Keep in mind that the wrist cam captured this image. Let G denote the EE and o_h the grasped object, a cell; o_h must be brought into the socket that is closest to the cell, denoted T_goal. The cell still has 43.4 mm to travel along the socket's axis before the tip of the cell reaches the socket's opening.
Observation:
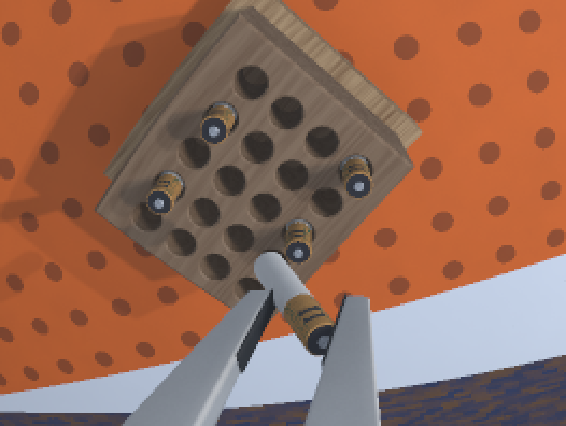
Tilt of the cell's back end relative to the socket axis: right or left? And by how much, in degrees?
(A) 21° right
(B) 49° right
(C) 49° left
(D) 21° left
A

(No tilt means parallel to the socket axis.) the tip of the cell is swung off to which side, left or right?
left
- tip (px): [268, 265]
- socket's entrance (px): [264, 208]
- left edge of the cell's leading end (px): [254, 265]
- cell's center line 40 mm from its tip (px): [317, 332]
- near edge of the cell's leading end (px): [269, 251]
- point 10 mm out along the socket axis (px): [262, 219]
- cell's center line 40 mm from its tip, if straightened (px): [262, 342]
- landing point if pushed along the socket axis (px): [274, 210]
